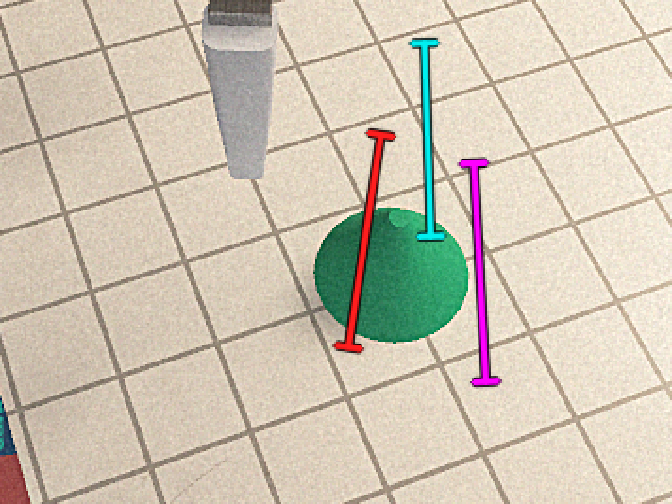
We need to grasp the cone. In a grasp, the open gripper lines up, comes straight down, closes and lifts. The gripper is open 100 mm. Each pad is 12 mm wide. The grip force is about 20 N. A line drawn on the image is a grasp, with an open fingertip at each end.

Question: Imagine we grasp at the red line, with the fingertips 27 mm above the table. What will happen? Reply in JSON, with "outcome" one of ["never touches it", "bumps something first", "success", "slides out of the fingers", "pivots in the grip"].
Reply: {"outcome": "slides out of the fingers"}
